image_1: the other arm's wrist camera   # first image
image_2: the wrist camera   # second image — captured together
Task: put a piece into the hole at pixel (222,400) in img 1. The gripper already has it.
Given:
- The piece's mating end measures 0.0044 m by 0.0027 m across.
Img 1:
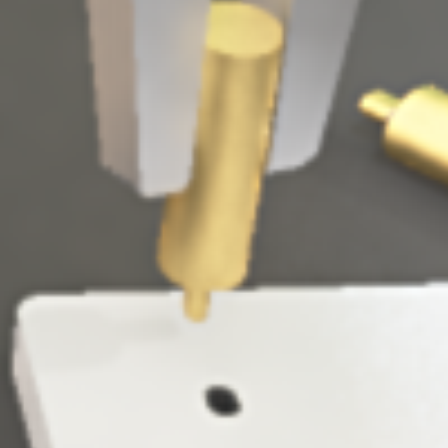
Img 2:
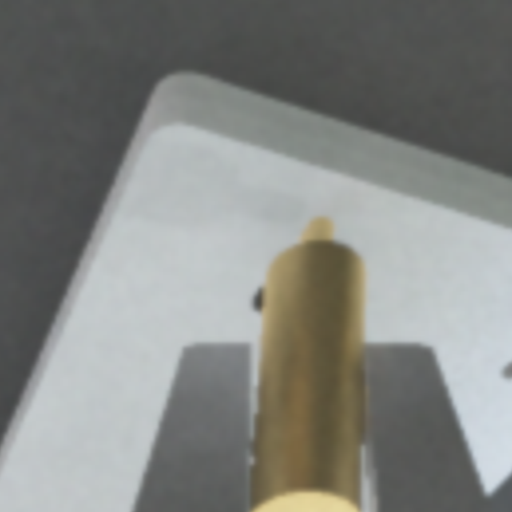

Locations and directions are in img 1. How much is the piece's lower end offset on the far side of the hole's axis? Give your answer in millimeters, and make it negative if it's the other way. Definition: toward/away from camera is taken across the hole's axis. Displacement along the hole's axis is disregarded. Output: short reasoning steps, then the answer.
Img 1: leading end at (194, 311), hole at (222, 400)
Img 2: leading end at (317, 230), hole at (271, 299)
Let g be the gap along the axis, d the offset away from img 1's camera, and s the offset to the right in img 1
s ≈ -4.4 mm
In img 1 it looks 9.3 mm out along the axis: 0.8 g + 0.6 d + 0.01 s = 9.3
In img 2 it looks -7.3 mm out along the axis: 0.75 g - 0.53 d + 0.39 s = -7.3
Solving: g = 1.8 mm, d = 13.1 mm
=> 13.1
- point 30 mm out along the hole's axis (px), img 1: (260, 161)
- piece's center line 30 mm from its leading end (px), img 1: (229, 74)
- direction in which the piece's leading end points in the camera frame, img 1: [-0.04, 0.80, 0.59]
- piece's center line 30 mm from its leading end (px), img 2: (306, 475)
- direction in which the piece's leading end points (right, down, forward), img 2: [0.05, -0.78, 0.63]
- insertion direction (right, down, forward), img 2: [0.05, -0.78, 0.63]
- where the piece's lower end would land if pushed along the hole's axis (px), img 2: (318, 217)
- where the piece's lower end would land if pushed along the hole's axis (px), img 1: (192, 325)
